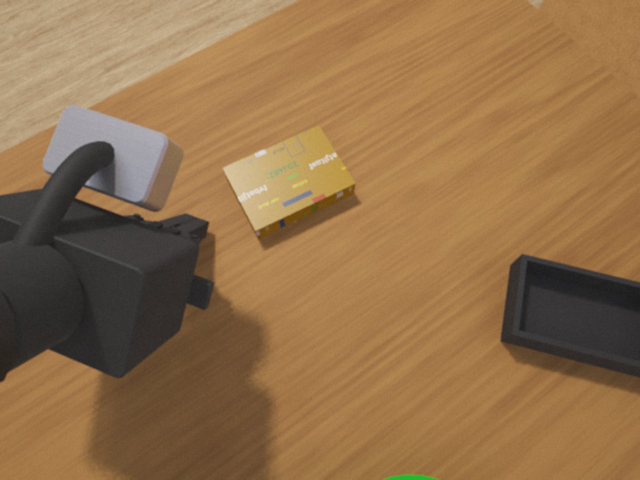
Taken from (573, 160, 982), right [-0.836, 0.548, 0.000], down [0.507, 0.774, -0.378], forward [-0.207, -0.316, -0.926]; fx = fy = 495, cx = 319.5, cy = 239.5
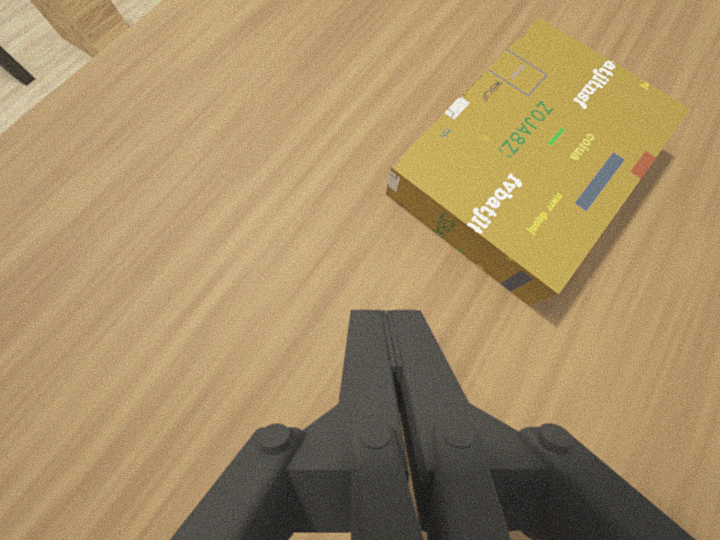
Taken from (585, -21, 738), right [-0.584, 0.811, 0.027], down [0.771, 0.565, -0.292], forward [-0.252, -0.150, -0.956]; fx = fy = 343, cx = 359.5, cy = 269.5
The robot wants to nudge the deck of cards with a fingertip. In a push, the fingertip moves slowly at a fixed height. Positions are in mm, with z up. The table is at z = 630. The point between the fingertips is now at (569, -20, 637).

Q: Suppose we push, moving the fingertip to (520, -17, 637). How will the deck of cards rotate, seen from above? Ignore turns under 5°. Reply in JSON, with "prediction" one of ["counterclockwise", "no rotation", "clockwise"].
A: {"prediction": "no rotation"}

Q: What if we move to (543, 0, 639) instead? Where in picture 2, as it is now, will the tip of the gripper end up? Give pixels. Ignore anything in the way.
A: (490, 299)

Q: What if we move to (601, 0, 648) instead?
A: (383, 491)

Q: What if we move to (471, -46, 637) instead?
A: (475, 78)

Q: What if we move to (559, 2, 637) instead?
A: (466, 347)
